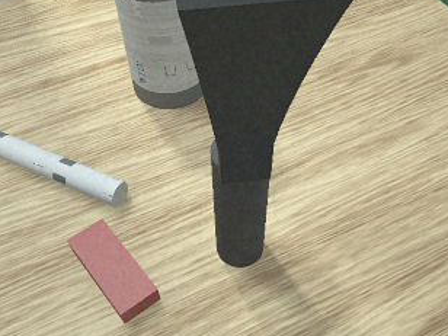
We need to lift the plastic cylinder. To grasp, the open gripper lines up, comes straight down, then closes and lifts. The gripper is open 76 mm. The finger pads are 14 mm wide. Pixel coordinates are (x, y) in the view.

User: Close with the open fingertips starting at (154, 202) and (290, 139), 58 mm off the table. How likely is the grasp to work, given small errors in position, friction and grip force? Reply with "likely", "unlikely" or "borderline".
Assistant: borderline
